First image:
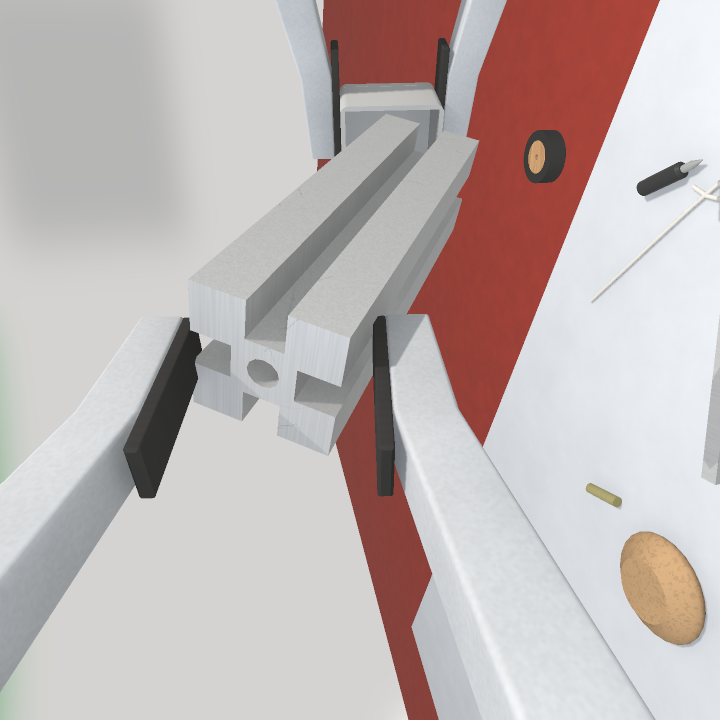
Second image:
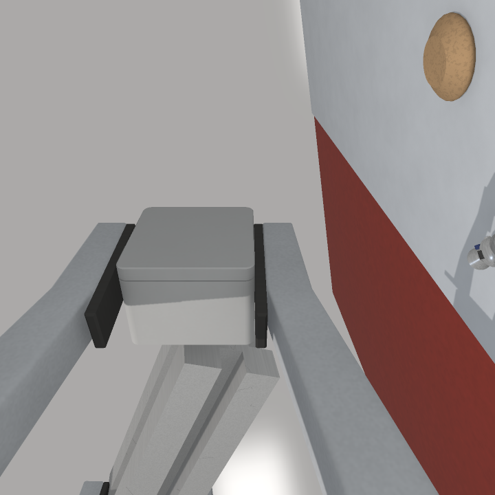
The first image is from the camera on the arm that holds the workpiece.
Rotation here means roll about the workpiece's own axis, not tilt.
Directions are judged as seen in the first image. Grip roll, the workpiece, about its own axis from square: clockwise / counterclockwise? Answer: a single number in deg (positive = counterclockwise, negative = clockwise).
-10

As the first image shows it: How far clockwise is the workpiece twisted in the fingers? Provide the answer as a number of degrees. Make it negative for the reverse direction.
10

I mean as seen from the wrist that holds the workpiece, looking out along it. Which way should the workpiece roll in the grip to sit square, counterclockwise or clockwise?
Counterclockwise

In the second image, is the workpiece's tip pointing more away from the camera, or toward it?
Toward
